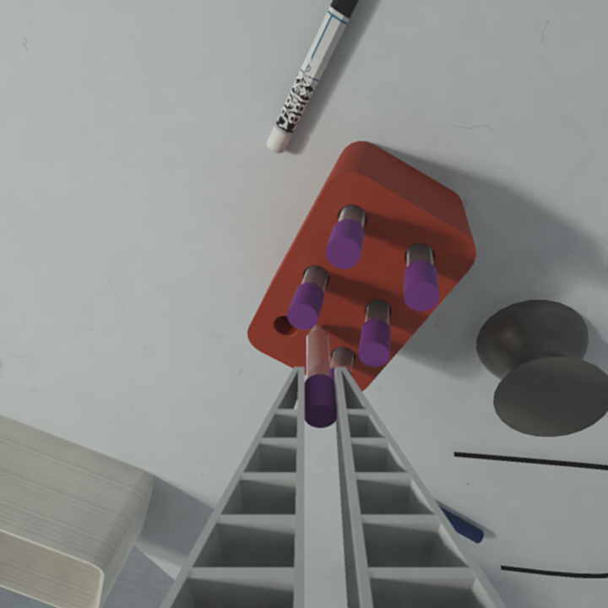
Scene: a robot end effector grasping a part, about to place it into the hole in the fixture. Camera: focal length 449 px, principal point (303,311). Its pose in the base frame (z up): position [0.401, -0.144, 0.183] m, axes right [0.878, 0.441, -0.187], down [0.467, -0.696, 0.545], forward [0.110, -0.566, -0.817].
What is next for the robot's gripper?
Swing the part's rear end 10.4° to the left and 2.9° away from the viewer, pivoting on its leading end. Move the part 11.6 mm to the left and 5.9 mm away from the viewer. Then push it straight in.
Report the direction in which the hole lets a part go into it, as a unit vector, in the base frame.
[0.00, 0.00, -1.00]
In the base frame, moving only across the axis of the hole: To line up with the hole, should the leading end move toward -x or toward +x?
-x
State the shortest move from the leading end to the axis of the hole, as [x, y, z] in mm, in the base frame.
[-10.2, -8.1, 0.0]
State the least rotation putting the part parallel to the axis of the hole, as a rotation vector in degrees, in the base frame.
[5, -10, 0]
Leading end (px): (316,327)
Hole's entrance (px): (285,326)
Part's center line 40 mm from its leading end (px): (320,402)
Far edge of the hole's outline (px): (283,335)
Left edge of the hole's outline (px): (274,322)
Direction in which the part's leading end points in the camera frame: [0.00, -0.56, 0.83]
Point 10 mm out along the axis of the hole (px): (280,341)
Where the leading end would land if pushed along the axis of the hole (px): (317,324)
